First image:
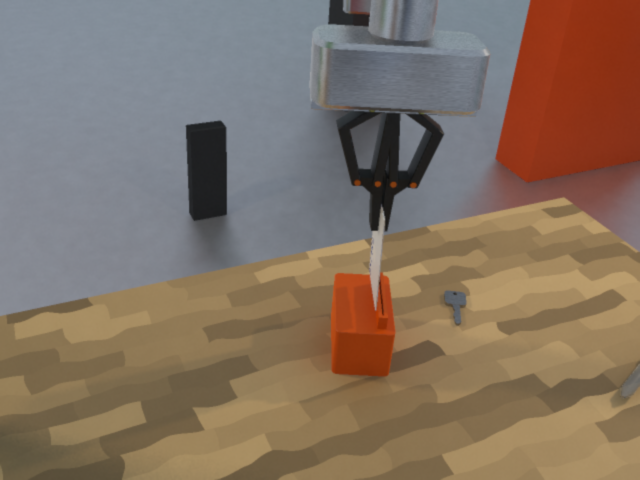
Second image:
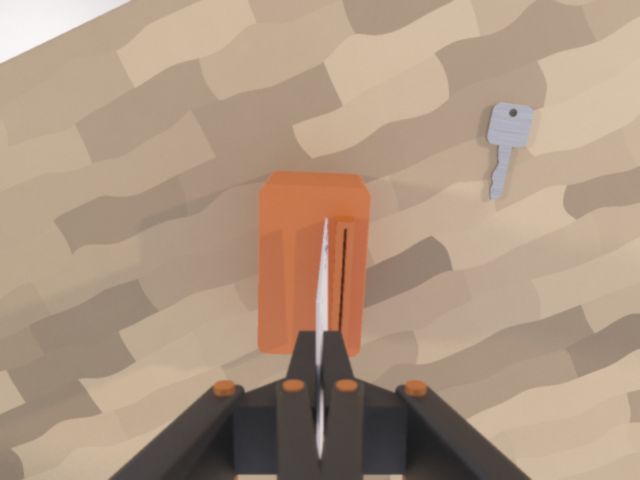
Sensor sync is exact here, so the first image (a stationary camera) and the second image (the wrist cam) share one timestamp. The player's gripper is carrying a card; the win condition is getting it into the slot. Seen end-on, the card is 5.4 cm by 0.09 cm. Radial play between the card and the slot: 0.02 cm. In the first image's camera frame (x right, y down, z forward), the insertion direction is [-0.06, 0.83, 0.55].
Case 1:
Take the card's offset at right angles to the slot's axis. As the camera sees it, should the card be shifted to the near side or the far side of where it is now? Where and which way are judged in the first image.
the near side
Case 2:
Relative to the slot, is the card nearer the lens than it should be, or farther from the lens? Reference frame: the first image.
Farther
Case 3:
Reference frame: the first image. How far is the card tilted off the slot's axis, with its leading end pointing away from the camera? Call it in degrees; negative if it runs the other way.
+1
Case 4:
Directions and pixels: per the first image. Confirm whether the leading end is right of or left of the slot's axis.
left
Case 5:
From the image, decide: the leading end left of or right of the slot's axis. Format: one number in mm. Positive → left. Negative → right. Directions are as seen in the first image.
+7
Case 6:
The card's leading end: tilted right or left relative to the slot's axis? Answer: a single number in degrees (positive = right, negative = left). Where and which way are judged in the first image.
+2
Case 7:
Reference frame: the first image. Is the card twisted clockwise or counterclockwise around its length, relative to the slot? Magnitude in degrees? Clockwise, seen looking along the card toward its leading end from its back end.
counterclockwise, 2°
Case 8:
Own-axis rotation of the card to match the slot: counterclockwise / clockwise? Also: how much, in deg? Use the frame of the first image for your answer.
clockwise, 2°
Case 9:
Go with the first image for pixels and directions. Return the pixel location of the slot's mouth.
[381, 294]
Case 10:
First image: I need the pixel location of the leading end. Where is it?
[372, 289]
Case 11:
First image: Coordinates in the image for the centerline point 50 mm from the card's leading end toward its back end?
[377, 240]
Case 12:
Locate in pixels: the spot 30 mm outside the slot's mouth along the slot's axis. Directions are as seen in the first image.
[385, 264]
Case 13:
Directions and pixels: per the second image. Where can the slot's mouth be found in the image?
[341, 291]
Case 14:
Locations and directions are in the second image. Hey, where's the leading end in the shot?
[326, 280]
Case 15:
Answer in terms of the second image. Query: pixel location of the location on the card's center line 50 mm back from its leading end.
[322, 334]
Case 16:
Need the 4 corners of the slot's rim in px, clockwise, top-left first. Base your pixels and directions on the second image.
[343, 232], [346, 232], [340, 347], [337, 347]
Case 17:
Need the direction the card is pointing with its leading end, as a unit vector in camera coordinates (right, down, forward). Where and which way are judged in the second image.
[0.04, -0.28, 0.96]
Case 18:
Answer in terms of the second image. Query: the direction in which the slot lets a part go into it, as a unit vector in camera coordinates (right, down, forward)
[0.00, -0.26, 0.97]
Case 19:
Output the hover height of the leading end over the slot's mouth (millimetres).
1 mm
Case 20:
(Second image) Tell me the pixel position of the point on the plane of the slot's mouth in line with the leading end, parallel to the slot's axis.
[326, 280]
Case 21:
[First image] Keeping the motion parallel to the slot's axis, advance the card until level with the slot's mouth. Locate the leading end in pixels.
[372, 290]
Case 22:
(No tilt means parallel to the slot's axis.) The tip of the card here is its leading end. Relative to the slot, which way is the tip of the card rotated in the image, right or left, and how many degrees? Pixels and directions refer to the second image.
Right, 2 degrees
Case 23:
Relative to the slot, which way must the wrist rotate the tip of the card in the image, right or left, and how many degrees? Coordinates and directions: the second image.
Left, 2 degrees
